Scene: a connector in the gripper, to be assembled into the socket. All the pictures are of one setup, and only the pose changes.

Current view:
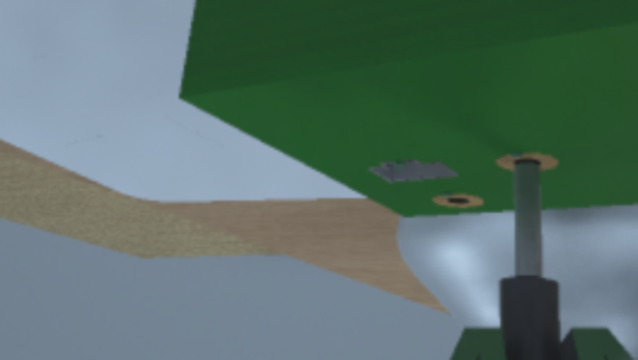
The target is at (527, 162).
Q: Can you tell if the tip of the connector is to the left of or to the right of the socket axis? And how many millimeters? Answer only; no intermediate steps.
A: 0.0 mm
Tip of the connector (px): (526, 163)
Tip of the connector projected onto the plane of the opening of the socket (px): (526, 162)

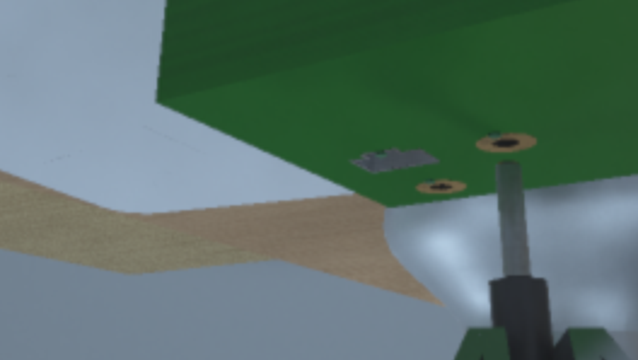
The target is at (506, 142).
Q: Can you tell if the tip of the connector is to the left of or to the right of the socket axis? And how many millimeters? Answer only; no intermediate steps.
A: 0.0 mm
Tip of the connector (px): (507, 162)
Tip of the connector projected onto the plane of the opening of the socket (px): (506, 142)

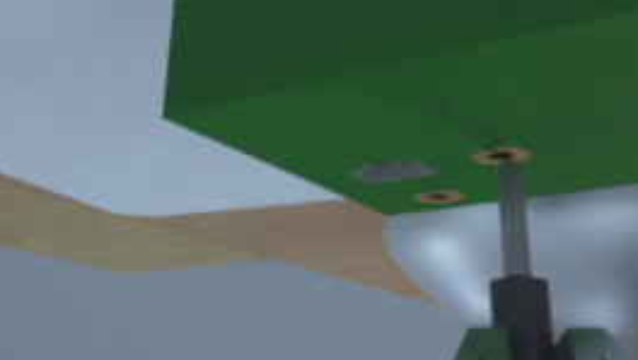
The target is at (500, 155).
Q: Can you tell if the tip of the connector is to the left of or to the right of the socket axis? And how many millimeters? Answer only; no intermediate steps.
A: 1.1 mm right
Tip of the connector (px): (508, 162)
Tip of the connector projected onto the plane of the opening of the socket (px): (507, 146)

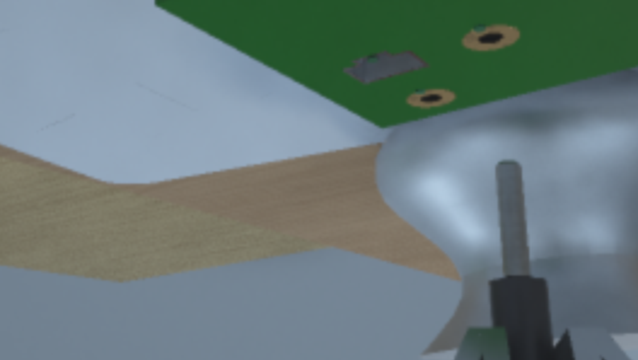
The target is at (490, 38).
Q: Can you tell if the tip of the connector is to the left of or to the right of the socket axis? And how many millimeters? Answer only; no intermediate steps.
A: 0.2 mm left
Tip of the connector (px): (507, 162)
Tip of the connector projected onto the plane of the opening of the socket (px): (489, 41)

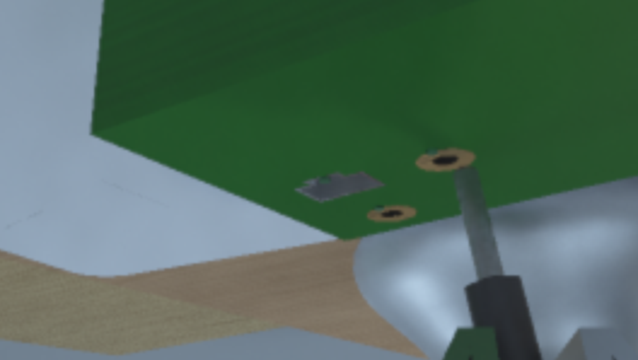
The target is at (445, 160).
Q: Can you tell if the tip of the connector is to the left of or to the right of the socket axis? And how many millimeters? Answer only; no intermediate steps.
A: 2.8 mm right
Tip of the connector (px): (464, 168)
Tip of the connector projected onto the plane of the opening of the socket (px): (462, 157)

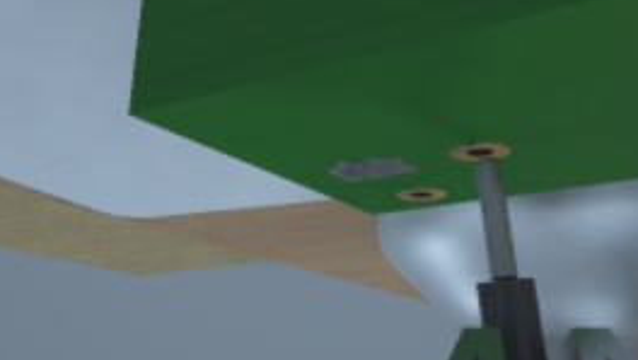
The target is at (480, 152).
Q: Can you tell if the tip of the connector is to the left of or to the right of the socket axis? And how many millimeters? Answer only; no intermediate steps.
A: 0.9 mm right
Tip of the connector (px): (486, 159)
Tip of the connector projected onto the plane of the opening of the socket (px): (485, 144)

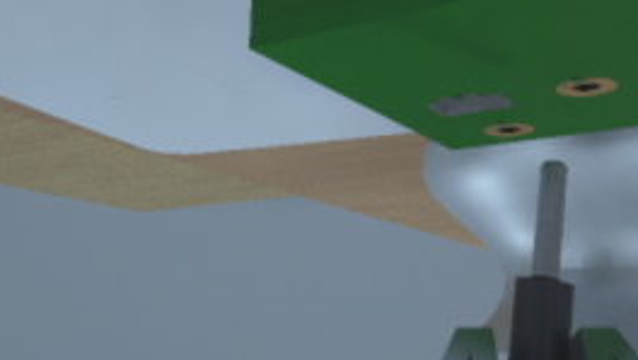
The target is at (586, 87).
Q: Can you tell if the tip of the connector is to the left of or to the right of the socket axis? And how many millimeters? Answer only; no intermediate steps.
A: 5.8 mm left
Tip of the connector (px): (554, 162)
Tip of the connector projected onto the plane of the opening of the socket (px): (547, 87)

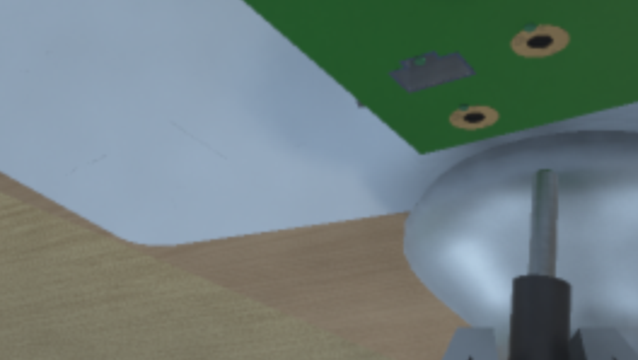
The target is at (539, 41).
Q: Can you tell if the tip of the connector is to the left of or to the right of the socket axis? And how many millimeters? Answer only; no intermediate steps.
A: 2.2 mm left
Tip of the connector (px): (545, 172)
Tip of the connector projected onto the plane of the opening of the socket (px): (529, 64)
